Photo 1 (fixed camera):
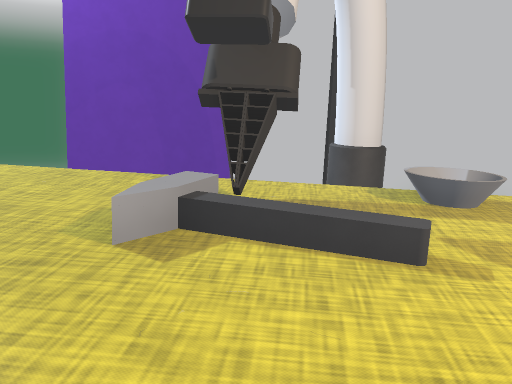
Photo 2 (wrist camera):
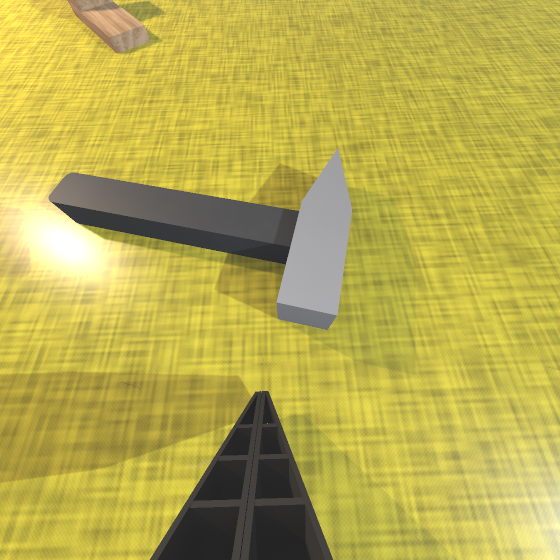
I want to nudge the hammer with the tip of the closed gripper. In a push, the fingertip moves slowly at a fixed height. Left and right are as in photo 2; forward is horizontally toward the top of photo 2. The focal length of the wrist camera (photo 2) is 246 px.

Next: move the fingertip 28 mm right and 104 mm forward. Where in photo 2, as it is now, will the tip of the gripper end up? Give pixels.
(312, 219)

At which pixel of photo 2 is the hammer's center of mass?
(305, 242)

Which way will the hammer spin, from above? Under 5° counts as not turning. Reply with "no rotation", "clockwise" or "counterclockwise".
no rotation

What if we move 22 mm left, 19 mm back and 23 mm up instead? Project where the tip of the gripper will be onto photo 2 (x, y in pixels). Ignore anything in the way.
(190, 470)
